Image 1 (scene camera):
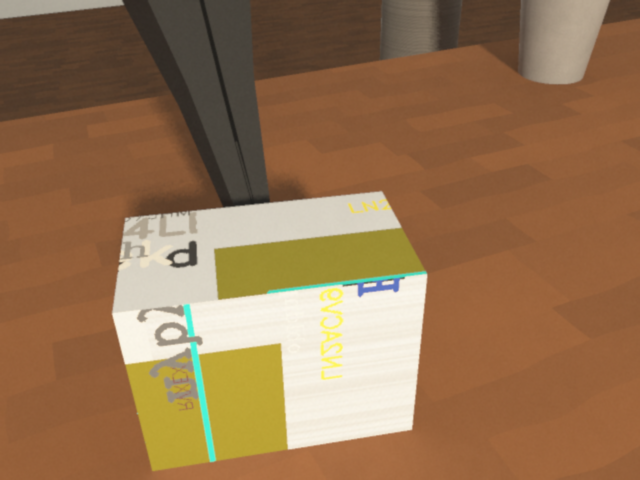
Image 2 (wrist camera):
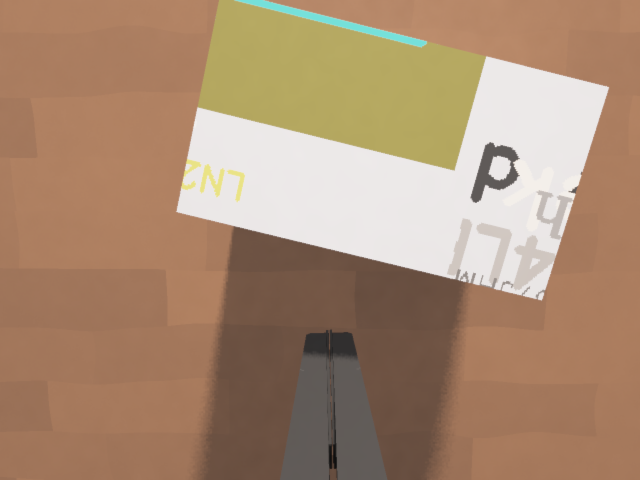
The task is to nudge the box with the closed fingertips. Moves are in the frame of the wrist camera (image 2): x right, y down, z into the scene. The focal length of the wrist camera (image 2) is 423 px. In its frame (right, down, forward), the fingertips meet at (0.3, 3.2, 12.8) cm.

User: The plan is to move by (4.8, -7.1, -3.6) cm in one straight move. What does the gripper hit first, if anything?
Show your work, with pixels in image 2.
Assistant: Path of the gripper's tip: (329, 344) to (552, 56)
Height above the table: 3.9 cm to 6.6 cm
After 2.8 cm, a finger hits the box at (410, 260).
Answer: The box

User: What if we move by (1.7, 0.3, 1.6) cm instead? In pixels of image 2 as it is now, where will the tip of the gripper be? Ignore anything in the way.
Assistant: (379, 340)

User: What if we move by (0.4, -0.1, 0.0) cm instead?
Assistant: (341, 341)
